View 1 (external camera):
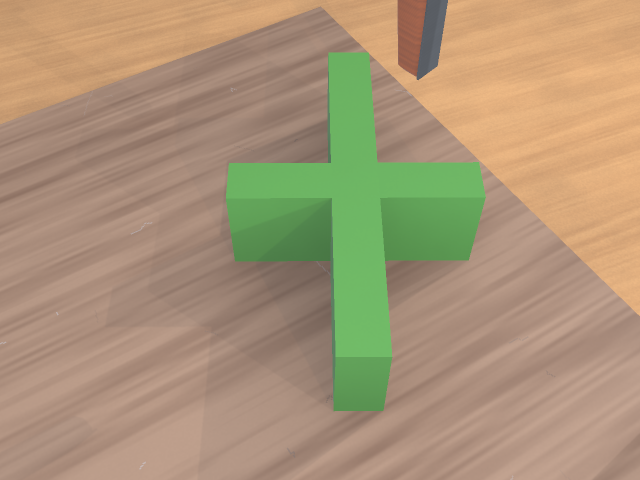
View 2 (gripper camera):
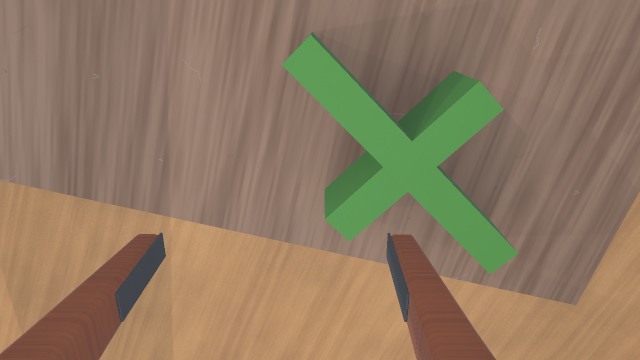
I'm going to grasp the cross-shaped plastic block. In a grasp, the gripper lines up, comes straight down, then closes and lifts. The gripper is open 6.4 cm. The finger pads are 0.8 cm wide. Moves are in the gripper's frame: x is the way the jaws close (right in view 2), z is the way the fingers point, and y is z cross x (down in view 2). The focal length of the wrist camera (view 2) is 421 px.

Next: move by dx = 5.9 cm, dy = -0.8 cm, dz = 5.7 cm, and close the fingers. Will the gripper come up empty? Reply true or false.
false
